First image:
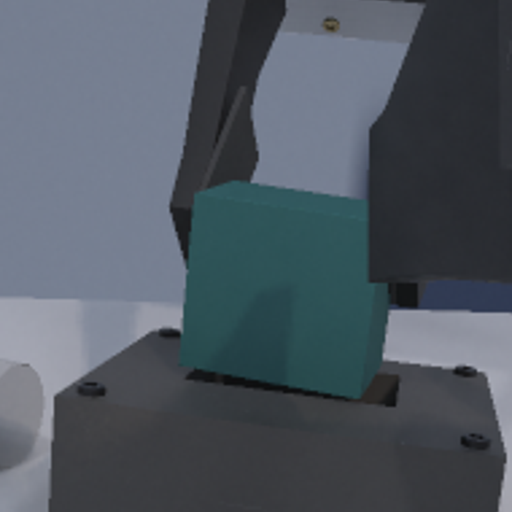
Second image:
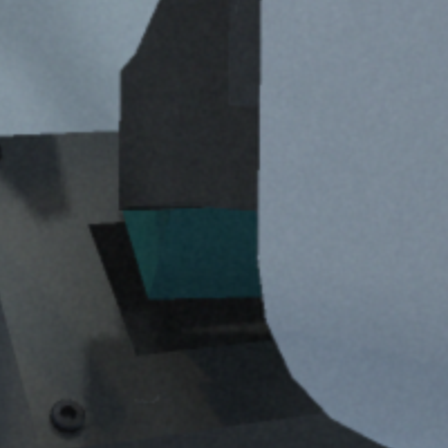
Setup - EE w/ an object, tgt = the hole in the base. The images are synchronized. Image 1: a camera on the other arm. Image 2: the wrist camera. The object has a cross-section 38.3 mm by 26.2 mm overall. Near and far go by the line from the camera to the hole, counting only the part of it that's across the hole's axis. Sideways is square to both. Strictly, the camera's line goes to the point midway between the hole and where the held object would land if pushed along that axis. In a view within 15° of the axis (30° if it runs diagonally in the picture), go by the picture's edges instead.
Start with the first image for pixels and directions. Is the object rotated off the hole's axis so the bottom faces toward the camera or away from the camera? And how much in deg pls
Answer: Away, 5°

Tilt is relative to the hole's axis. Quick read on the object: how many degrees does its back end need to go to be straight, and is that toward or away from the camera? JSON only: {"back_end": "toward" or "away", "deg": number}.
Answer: {"back_end": "away", "deg": 5}

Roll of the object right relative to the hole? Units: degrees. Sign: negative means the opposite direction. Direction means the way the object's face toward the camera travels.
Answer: -7

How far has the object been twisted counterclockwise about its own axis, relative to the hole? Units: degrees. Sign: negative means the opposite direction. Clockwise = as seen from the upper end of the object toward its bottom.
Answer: -7

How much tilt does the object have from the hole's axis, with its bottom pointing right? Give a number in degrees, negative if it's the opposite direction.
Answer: -1

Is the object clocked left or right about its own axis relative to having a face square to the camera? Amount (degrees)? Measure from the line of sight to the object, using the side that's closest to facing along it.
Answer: Left, 13°

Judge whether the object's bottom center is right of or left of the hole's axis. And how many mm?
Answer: Left, 3.4 mm

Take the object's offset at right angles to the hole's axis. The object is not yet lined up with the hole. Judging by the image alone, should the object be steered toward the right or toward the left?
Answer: Toward the right

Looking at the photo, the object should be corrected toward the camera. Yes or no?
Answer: No

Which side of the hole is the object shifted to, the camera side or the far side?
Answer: The camera side, 3.7 mm.
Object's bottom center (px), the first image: (283, 365)
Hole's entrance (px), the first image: (298, 377)
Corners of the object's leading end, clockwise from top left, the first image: (178, 365), (217, 336), (381, 365), (359, 400)
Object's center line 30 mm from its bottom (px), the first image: (299, 228)
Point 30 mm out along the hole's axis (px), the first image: (313, 240)
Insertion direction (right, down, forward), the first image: [-0.11, 0.98, 0.17]
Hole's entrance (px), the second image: (219, 276)
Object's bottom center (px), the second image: (230, 248)
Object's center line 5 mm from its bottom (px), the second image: (237, 229)
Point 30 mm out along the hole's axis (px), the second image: (269, 157)
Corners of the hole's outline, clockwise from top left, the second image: (87, 224), (289, 209), (357, 330), (136, 355)
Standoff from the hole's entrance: 3.0 mm
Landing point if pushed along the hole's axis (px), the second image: (226, 259)
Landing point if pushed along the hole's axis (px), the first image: (282, 379)
